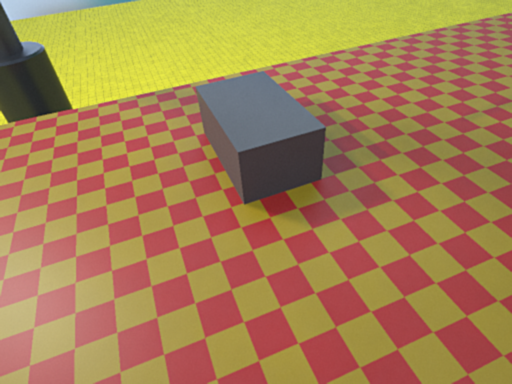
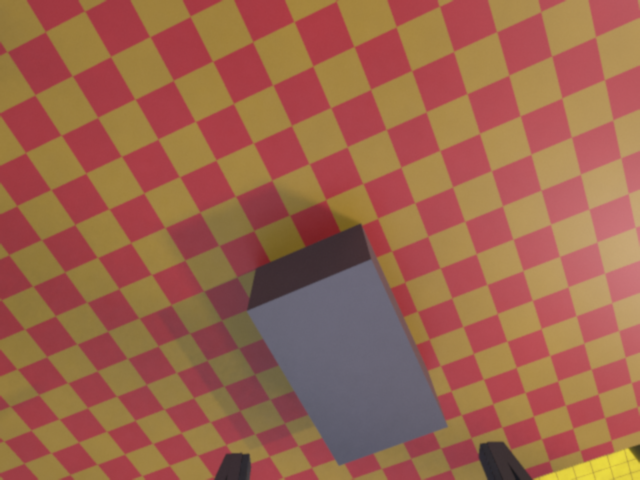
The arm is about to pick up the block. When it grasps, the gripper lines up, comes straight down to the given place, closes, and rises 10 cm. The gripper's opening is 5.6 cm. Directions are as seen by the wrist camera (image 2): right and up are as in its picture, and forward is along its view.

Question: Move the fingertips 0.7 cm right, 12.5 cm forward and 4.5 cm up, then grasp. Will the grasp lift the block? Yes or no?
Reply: No

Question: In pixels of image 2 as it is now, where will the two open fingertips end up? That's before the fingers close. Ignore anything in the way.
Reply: (299, 257) and (412, 253)

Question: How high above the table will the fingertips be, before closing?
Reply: 1.8 cm

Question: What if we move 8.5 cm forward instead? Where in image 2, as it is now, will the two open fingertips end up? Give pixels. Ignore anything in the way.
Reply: (279, 370) and (413, 364)

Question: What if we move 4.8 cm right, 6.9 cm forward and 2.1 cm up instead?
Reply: (400, 326) and (546, 320)

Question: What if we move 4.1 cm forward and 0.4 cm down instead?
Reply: (268, 417) and (438, 410)

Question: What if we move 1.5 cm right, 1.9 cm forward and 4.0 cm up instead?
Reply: (313, 287) and (510, 279)

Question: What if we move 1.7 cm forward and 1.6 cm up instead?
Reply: (259, 377) and (459, 368)
